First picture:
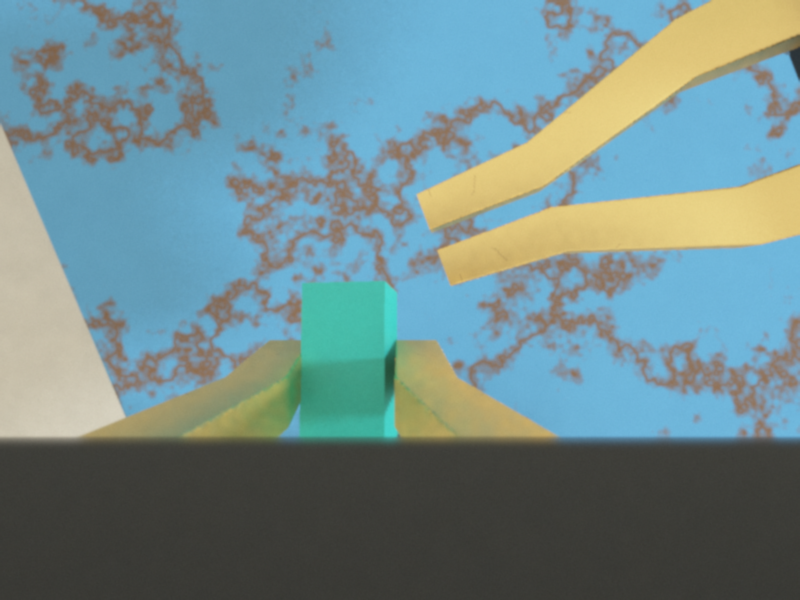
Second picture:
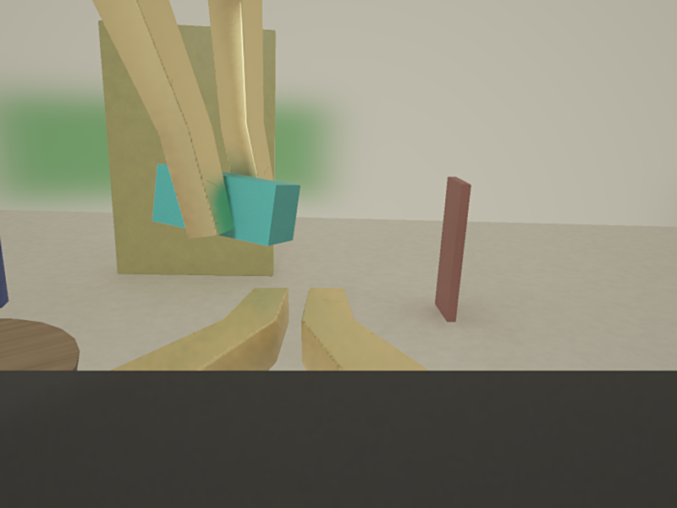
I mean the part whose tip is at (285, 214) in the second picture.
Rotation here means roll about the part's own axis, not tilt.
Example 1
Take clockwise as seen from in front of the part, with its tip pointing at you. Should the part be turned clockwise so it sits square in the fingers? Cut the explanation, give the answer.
No
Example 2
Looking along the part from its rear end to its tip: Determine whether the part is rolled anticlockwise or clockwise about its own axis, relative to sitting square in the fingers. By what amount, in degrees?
Anticlockwise, 8°
